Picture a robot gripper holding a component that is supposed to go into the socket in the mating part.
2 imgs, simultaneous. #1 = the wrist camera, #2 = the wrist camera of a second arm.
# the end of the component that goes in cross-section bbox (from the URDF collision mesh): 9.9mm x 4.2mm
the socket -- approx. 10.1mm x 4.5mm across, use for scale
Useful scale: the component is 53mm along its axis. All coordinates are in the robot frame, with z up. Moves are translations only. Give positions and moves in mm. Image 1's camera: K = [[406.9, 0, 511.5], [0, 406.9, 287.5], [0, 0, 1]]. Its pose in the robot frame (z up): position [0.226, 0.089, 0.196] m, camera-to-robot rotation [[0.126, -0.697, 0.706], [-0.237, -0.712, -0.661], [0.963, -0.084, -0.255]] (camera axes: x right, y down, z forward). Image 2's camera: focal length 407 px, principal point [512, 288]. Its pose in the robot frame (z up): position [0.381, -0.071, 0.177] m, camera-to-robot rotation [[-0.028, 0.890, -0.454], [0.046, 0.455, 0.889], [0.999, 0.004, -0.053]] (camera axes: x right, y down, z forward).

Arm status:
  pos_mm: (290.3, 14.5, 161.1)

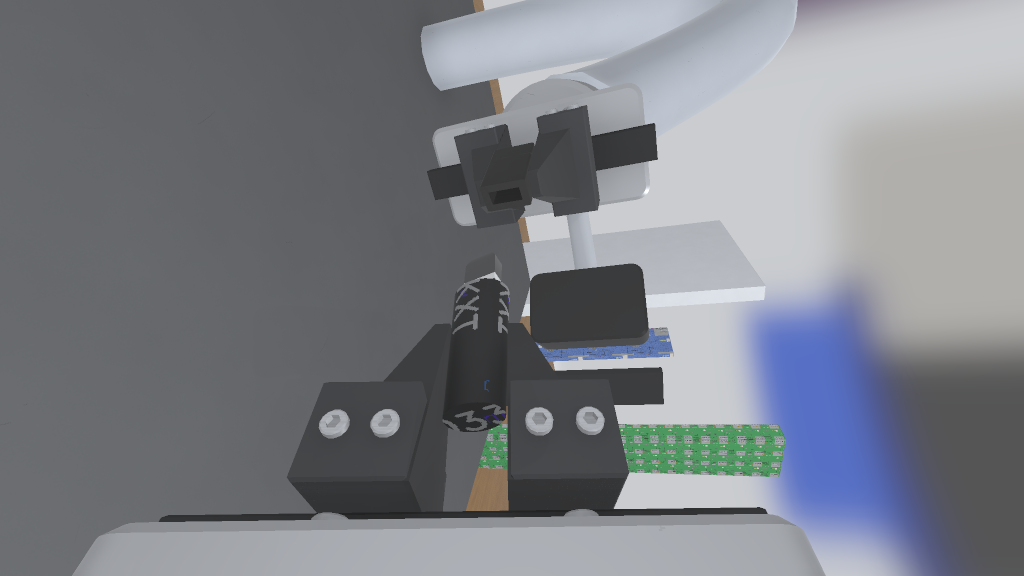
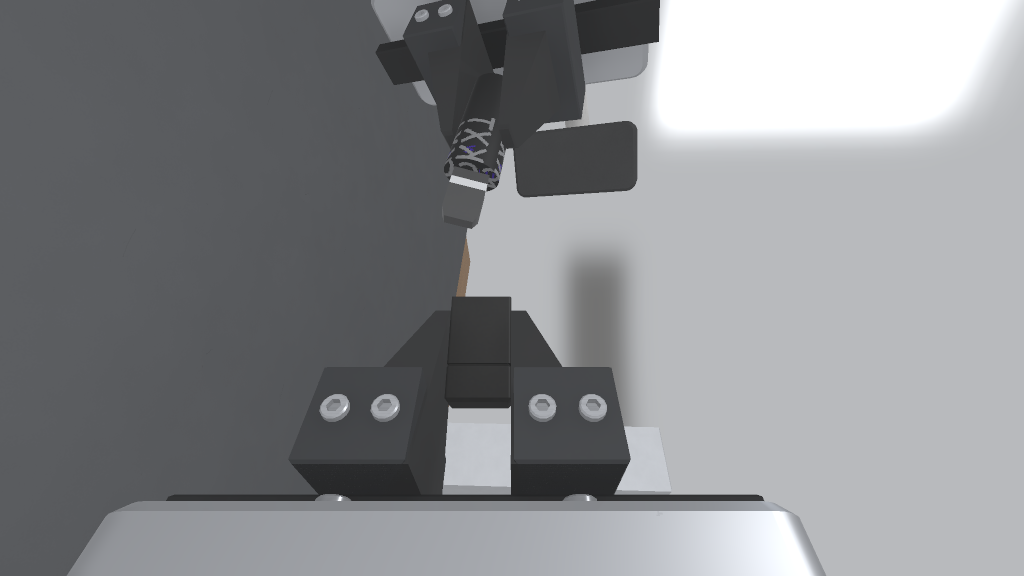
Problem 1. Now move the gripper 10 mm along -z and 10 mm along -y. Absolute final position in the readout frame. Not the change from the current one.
(290.3, 4.5, 151.1)
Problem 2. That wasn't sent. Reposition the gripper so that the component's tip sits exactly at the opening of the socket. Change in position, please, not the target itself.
(19.0, 9.7, 6.5)
